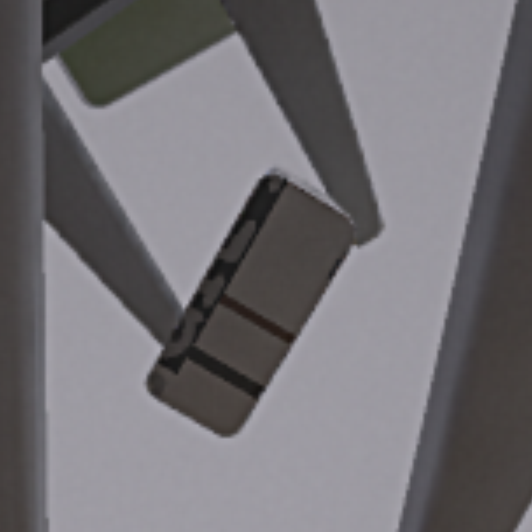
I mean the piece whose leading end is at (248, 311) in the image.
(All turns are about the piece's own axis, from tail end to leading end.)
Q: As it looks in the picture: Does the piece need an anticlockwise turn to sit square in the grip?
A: no
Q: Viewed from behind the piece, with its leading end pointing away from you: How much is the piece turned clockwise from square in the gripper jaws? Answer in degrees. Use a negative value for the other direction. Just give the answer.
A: 28.7
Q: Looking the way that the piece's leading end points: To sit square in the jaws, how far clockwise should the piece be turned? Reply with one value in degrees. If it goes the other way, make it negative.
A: -28.7
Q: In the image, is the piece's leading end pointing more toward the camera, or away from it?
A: toward
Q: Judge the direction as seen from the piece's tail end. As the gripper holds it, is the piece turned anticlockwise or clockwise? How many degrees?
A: 28.7° clockwise
